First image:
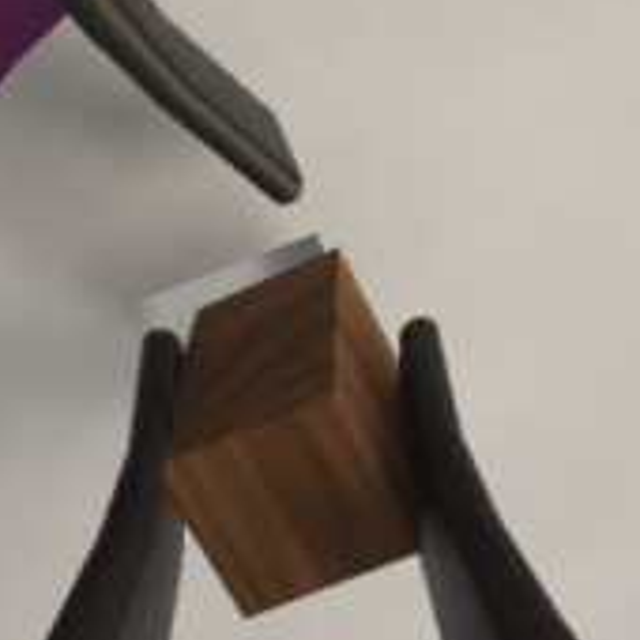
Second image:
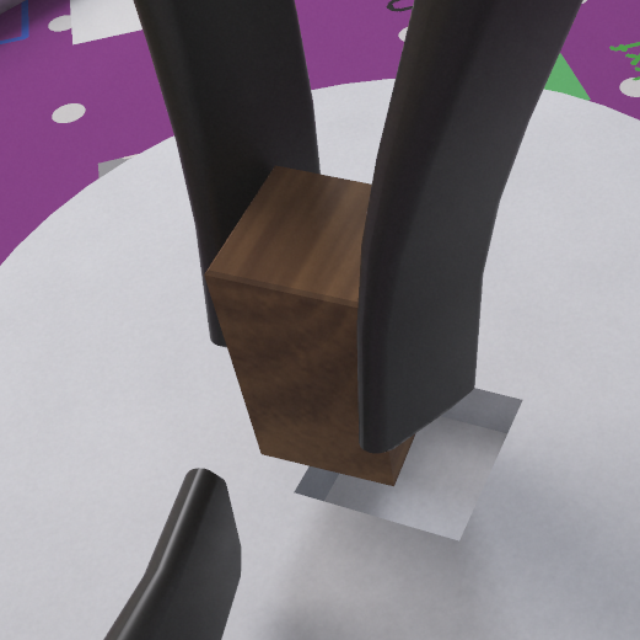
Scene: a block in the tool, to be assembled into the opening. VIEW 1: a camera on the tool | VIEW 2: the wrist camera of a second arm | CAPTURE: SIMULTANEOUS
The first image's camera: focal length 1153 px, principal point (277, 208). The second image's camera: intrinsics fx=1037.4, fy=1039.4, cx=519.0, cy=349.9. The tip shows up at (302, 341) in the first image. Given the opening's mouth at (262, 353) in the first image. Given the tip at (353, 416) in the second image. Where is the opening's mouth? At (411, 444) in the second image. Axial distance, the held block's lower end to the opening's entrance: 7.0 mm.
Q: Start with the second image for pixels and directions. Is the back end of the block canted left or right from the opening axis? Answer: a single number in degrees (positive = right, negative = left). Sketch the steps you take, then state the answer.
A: Tip at (353, 416)
30 mm back along its center line: (321, 249)
If it were straight, that would be at (303, 245)
The difference has a component of 17.0 px right
At about 9.49 px/mm, that's 17.0 / 9.49 = 1.8 mm
Its back end leans asin(1.8 / 30) = 3° that way, so its tip points left
Answer: 3

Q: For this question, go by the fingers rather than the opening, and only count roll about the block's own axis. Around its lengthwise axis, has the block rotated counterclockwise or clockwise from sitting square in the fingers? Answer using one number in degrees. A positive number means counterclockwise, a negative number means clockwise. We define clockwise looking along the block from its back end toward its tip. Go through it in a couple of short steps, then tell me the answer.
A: Across its tip, its midline runs from (292, 402) to (414, 431)
Square in the fingers, that would run from (308, 383) to (399, 451)
So it's rolled about 25° counterclockwise
Answer: 25

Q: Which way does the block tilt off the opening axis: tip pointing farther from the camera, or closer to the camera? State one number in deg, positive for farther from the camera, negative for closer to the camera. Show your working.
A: If it were straight, the block would be seen about 39° from end-on
It's seen about 37° from end-on
Its back end leans 39 - 37 = 2° closer to the camera, so its tip points farther from the camera
Answer: 2

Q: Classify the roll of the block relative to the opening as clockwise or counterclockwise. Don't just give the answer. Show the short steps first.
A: Across its tip, its midline runs from (292, 402) to (414, 431)
Matched to the opening, that would run from (295, 398) to (412, 435)
So it's rolled about 5° counterclockwise
Answer: counterclockwise
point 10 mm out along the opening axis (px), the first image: (261, 391)
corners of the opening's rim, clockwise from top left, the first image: (132, 304), (316, 232), (387, 400), (211, 465)
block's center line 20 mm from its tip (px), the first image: (294, 434)
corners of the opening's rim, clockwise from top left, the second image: (370, 361), (522, 399), (459, 541), (293, 492)
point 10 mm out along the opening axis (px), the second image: (400, 398)
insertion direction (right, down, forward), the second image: [0.06, 0.66, 0.75]
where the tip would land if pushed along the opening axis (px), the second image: (362, 448)
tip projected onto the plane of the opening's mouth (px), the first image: (301, 316)

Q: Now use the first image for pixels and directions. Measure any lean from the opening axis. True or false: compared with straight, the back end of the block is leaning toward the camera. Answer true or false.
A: false

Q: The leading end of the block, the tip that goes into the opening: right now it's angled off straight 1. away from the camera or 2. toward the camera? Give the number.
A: 2
